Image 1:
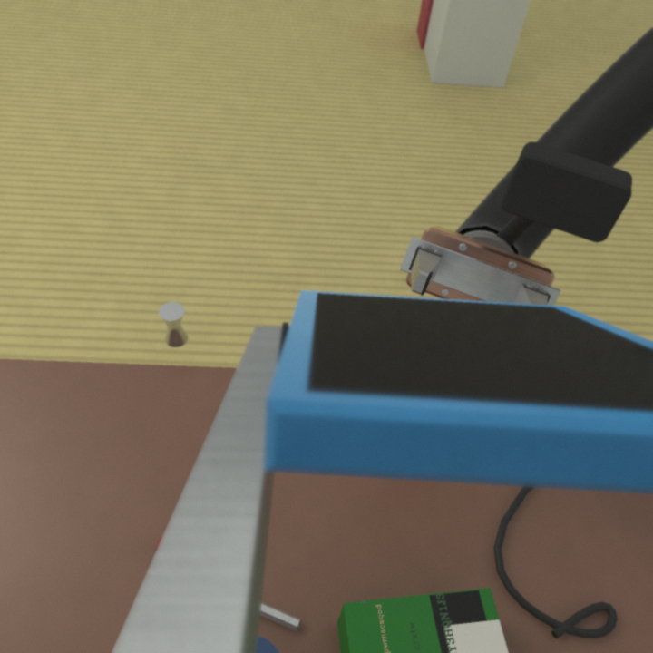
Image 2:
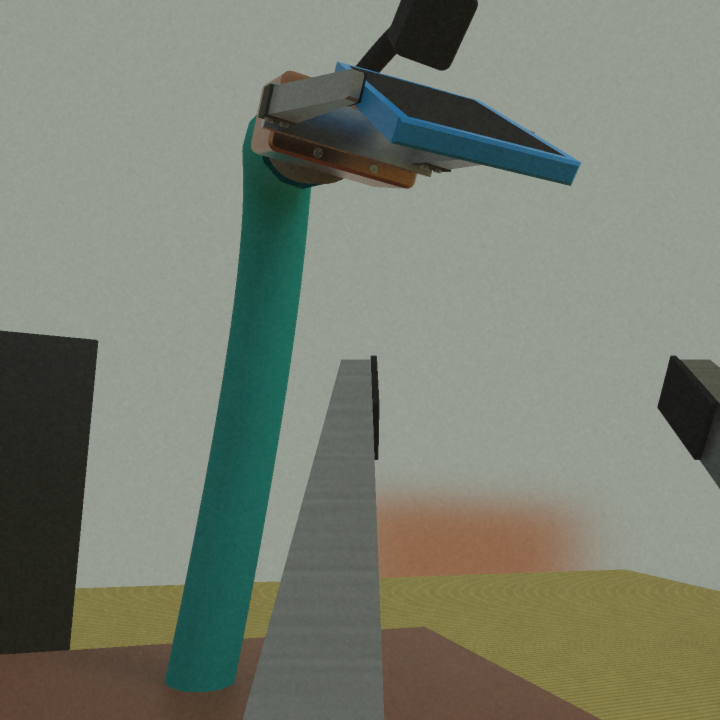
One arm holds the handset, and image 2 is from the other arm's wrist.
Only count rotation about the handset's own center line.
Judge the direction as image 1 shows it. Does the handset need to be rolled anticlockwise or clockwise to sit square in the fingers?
anticlockwise
